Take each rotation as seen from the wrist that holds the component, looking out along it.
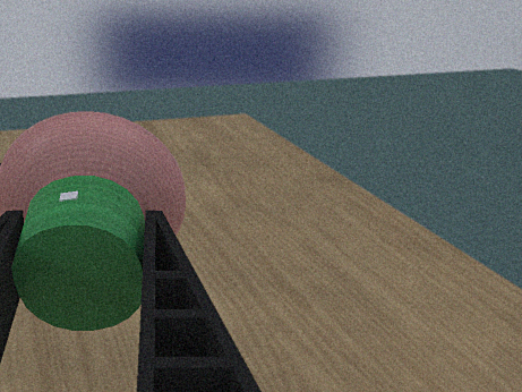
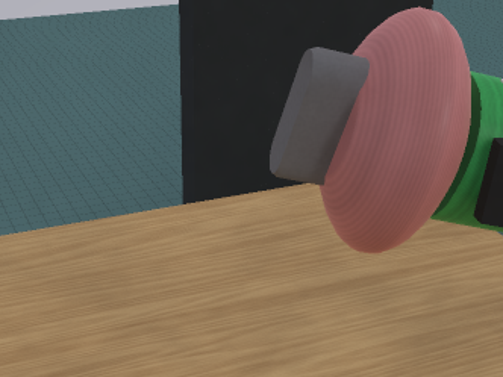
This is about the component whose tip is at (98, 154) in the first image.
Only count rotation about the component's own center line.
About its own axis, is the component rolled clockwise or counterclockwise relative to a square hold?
counterclockwise
